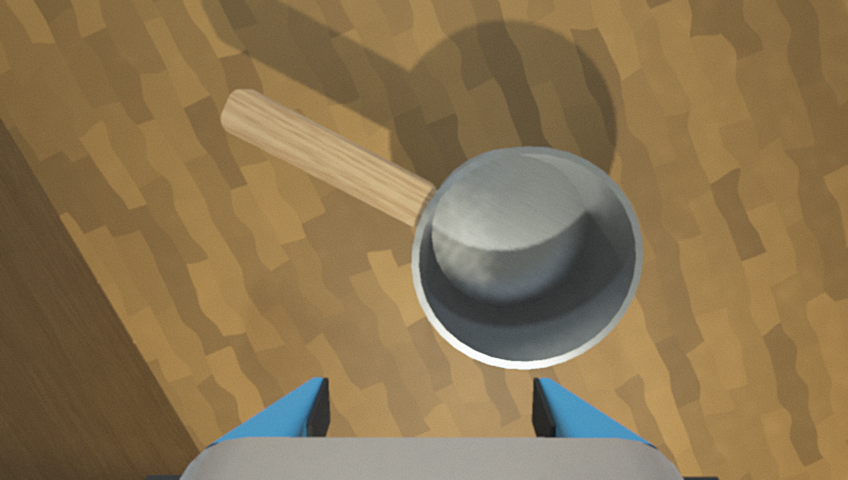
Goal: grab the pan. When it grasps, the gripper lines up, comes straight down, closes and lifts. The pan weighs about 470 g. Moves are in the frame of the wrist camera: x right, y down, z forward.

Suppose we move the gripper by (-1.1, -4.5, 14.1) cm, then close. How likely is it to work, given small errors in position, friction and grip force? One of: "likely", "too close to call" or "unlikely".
likely

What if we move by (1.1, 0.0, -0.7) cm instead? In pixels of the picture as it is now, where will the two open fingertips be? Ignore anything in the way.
(362, 406) and (573, 406)

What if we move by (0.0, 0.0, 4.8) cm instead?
(350, 366) and (509, 366)

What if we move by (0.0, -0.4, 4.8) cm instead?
(349, 353) and (509, 353)

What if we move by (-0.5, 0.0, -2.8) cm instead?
(294, 429) and (534, 429)

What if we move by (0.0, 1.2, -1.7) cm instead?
(319, 460) and (543, 461)

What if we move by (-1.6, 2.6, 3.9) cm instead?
(303, 440) and (469, 440)

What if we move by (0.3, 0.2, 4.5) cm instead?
(357, 370) and (518, 371)

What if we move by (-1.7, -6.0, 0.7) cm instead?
(280, 200) and (474, 200)
